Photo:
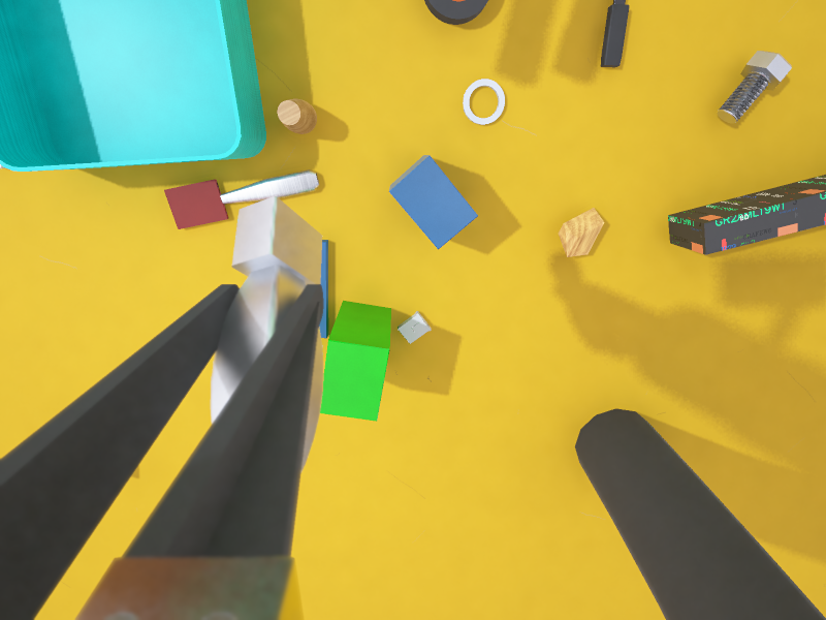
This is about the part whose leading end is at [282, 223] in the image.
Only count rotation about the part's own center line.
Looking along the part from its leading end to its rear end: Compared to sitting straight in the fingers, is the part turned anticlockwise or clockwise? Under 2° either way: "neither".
Clockwise

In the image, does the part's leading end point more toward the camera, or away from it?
Away

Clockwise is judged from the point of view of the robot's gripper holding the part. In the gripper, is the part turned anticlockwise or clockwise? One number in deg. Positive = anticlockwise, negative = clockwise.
25
